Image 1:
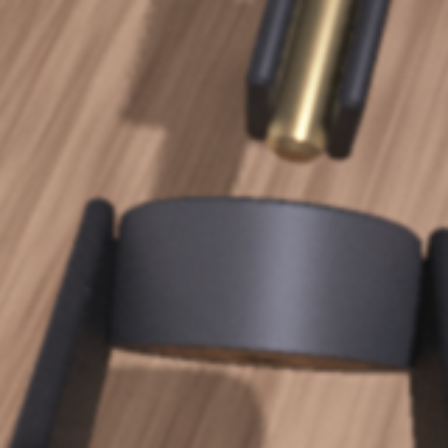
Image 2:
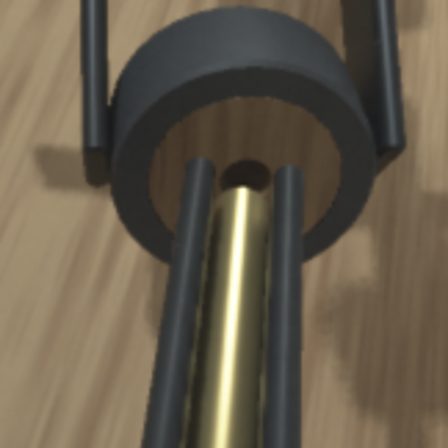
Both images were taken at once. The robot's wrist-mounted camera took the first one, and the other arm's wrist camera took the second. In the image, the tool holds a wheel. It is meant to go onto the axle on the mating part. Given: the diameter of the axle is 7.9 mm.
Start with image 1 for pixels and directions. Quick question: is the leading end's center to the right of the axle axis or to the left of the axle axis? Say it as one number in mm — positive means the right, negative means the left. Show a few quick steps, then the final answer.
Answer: Leading end at (272, 230), axle at (292, 156)
Gap along the axis ≈ 9.9 mm
Pushed straight on, it lands at (289, 163)
Its miss has a component of 1.3 px to the left
Scale that way ≈ 7.24 px/mm
Offset = 1.3 / 7.24 = 0.2 mm
=> -0.2
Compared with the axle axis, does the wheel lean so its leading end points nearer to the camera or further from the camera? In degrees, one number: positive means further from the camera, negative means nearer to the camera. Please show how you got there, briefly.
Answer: If it were straight, the wheel would be seen about 76° from end-on
It's seen about 79° from end-on
Its tail end leans 79 - 76 = 3° further from the camera, so its leading end points nearer to the camera
=> -3
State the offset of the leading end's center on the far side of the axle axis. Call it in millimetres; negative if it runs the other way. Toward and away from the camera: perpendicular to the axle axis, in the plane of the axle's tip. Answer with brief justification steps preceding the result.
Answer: Image 1: leading end at (272, 230), axle at (292, 156)
Image 2: leading end at (246, 181), axle at (242, 204)
Let g be the gap along the axis, d the offset away from image 1's camera, and s the offset to the right in image 1
s ≈ -0.2 mm
In image 1 it looks 10.5 mm out along the axis: 0.95 g + 0.32 d = 10.5
In image 2 it looks 3.6 mm out along the axis: 0.64 g - 0.77 d - 0.03 s = 3.6
Solving: g = 9.9 mm, d = 3.5 mm
=> 3.5
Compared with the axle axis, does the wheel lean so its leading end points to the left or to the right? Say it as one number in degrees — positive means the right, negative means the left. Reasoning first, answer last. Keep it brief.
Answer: Leading end at (272, 230)
10 mm back along its center line: (266, 301)
If it were straight, that would be at (254, 299)
The difference has a component of 11.9 px to the right
At about 7.35 px/mm, that's 11.9 / 7.35 = 1.6 mm
Its tail end leans asin(1.6 / 10) = 9° that way, so its leading end points to the left
=> -9
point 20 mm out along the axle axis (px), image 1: (256, 295)
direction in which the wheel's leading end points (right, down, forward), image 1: [0.08, -0.99, 0.14]
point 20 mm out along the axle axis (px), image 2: (248, 123)
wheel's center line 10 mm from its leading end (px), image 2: (239, 145)
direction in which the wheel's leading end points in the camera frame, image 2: [0.14, 0.60, -0.79]
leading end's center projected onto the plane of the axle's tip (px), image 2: (242, 222)
